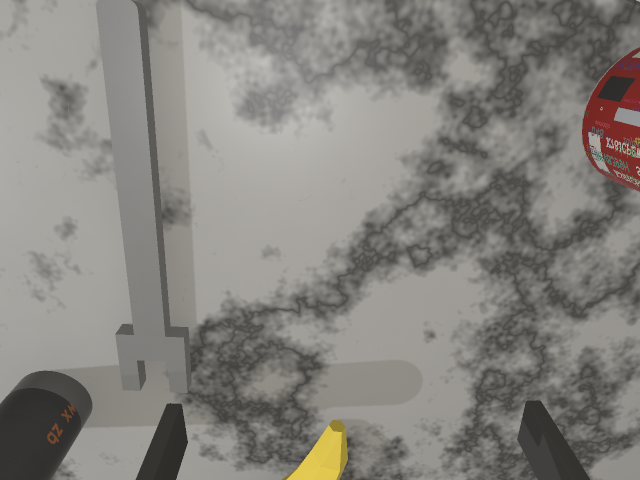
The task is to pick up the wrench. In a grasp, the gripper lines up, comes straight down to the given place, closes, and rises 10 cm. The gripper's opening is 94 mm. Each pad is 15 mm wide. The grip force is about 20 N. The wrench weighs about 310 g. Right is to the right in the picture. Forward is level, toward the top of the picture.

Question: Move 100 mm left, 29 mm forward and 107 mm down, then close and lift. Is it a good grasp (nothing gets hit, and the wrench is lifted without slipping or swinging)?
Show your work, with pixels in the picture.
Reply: Open fingertips: (25, 201) and (225, 200)
Their height above the table: 15 mm
Way in: clear.
Between the pads: nothing. They close 5 mm short of it.
Answer: No

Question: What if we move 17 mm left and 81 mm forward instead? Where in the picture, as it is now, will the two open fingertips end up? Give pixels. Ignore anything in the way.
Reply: (57, 126) and (506, 124)

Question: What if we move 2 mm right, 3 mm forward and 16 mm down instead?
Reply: (206, 375) and (507, 372)

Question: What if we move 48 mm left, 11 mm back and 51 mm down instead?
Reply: (101, 343) and (341, 342)
